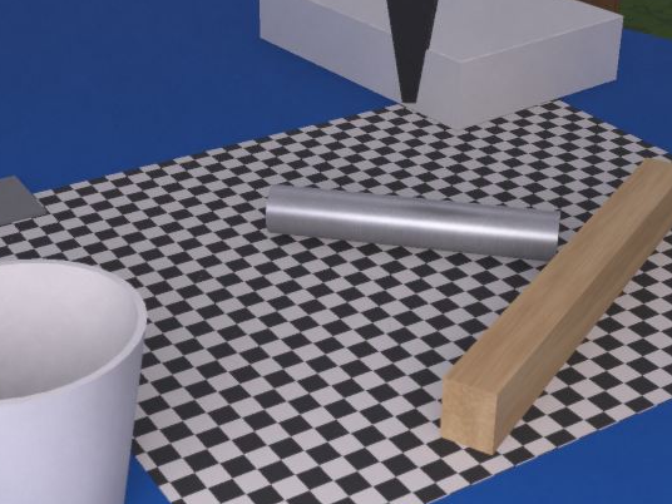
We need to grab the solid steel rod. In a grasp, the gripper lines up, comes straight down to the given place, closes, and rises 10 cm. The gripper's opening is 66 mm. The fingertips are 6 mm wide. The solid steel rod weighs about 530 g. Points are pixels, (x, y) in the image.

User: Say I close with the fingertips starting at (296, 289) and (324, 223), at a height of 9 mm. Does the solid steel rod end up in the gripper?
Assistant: No.
